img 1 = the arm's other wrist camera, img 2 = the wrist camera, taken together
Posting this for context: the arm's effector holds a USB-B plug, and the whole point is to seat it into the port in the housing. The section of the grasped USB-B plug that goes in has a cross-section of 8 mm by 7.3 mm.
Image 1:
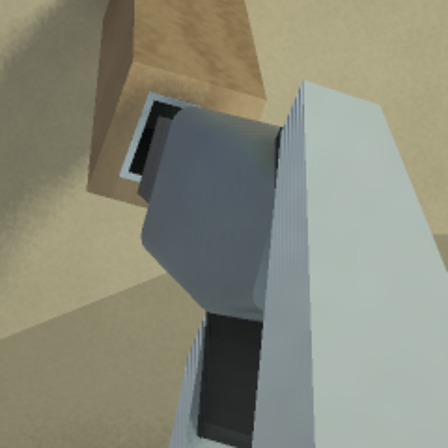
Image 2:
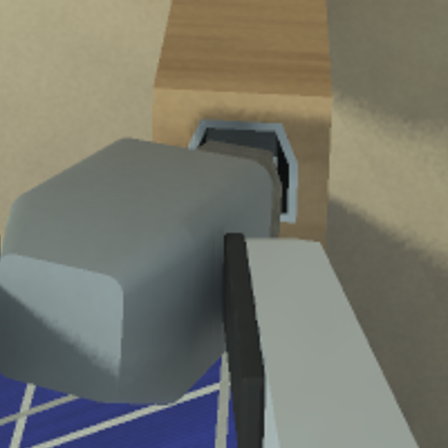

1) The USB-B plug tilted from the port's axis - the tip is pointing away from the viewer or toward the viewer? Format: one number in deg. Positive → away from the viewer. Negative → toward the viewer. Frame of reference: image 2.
10

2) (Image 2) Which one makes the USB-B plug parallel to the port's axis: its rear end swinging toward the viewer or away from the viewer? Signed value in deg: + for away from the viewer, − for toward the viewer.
10

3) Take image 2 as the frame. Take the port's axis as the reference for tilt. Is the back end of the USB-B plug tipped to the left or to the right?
left

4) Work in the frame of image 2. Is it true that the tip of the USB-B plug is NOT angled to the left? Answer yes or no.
yes
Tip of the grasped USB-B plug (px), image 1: (179,161)
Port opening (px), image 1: (176,146)
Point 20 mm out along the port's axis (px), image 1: (181,246)
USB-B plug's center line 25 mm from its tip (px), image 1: (266,223)
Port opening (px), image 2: (239,170)
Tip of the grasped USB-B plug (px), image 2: (238,186)
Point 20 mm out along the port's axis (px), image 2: (231,294)
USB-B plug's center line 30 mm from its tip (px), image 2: (89,301)
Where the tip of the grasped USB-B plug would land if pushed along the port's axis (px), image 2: (239,167)
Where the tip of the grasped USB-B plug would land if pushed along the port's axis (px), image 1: (178,146)

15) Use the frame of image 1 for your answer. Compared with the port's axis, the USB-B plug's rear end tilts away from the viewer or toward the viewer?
Toward

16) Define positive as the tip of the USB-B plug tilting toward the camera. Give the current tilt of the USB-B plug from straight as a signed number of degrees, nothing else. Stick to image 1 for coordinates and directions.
-13
